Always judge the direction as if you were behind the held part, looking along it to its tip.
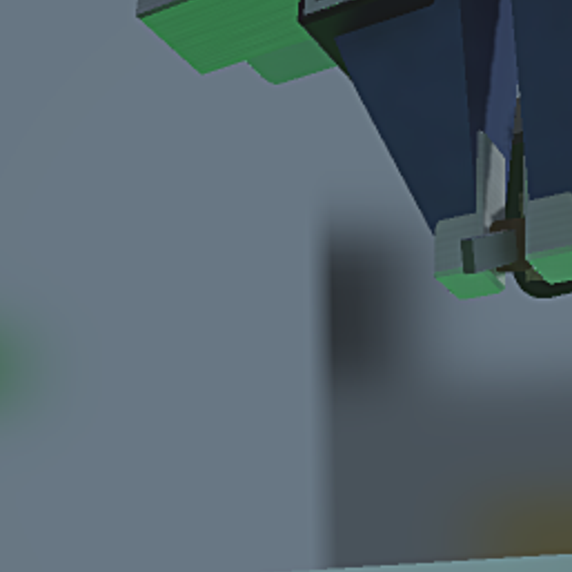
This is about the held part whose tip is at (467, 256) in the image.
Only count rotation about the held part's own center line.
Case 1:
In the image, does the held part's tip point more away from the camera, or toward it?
Toward
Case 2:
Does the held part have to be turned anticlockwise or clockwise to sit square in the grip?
Clockwise
